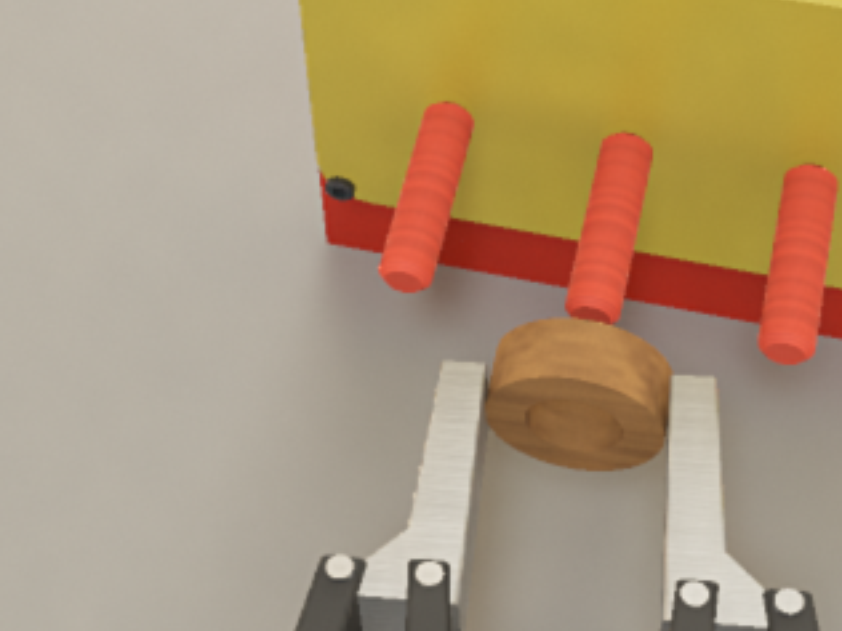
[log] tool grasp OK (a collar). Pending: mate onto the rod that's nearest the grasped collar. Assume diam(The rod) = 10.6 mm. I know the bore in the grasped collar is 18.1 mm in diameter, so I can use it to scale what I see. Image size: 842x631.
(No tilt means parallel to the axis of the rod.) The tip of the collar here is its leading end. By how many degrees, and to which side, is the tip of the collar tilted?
2° to the left

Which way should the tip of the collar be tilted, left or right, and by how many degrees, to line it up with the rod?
Right, 2 degrees
